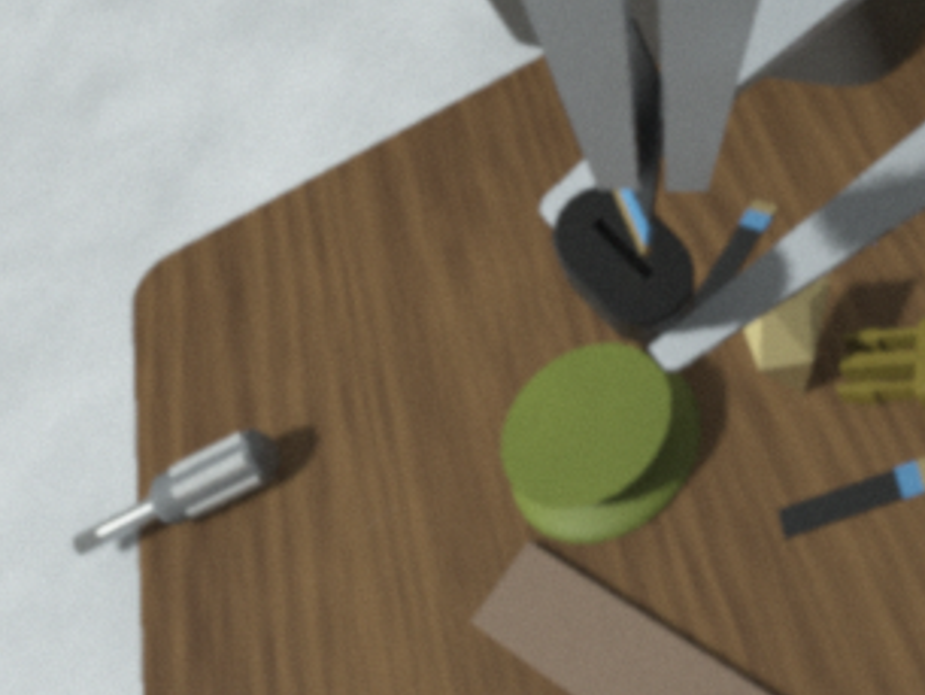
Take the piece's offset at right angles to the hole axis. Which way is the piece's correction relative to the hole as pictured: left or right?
Left

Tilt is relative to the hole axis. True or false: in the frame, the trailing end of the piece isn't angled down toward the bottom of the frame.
True

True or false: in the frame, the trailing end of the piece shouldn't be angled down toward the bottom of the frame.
False

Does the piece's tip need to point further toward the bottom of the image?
No

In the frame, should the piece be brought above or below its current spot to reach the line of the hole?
Below

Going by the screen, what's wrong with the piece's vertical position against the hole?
It's high

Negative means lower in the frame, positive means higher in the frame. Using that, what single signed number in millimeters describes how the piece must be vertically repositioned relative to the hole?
-1.4 mm

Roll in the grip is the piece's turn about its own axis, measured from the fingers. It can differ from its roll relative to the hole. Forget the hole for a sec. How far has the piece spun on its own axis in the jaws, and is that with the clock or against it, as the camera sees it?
25 degrees against the clock

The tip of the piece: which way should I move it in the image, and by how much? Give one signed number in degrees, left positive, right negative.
-5°

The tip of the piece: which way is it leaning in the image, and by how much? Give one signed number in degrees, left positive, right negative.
5°

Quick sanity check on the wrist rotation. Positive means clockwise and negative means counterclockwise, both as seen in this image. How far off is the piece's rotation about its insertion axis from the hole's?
21°
